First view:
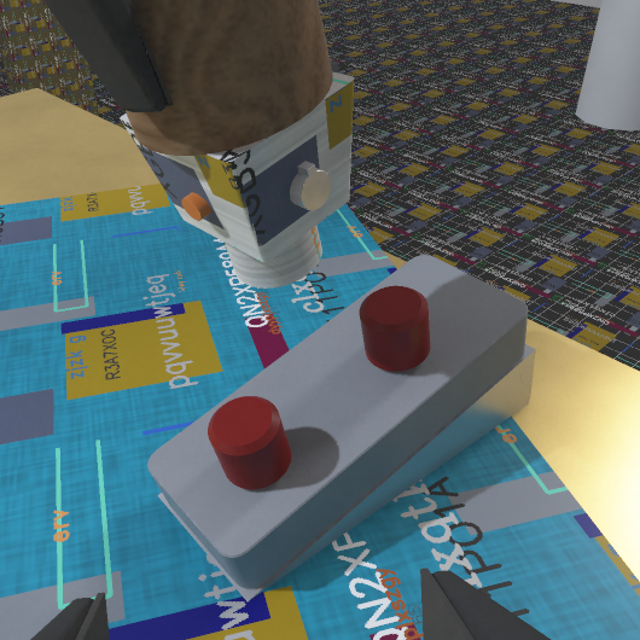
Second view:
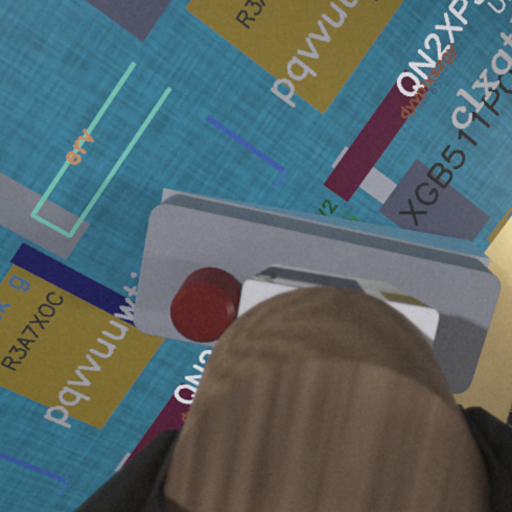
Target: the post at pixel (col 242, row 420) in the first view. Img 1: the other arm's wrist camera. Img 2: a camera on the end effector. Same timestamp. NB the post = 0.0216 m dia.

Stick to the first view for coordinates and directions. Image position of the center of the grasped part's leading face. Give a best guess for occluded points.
[278, 258]

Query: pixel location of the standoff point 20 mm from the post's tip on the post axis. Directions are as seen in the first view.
[224, 375]

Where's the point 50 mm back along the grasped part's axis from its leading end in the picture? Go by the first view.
[230, 96]

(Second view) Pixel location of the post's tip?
[201, 315]

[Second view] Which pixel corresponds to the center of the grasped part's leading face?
[317, 319]

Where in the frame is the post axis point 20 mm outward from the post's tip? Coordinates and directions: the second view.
[189, 340]

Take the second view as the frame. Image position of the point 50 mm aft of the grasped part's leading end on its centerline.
[322, 405]

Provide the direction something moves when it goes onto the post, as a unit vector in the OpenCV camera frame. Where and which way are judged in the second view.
[-0.03, -0.23, 0.97]

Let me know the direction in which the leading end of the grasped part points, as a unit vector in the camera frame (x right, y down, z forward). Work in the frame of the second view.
[-0.03, -0.19, 0.98]

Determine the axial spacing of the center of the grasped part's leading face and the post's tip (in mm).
27.5 mm

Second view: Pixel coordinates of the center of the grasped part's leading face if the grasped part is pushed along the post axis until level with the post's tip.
[315, 287]

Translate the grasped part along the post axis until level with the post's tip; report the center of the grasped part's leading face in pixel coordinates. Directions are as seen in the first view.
[295, 325]

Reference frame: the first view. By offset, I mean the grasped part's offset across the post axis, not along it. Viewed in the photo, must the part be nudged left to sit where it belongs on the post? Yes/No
Yes

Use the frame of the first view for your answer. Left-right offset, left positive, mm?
-24.0 mm

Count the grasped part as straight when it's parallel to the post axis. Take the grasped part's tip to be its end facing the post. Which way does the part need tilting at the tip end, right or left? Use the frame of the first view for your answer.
Left

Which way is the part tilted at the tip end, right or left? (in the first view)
Right

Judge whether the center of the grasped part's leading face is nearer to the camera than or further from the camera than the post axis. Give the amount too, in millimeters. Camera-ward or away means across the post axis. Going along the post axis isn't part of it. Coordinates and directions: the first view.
further, 31.2 mm

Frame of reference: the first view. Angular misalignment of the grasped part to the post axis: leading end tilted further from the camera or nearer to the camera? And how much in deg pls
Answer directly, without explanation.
nearer, 1.4°

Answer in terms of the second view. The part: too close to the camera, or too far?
Too close
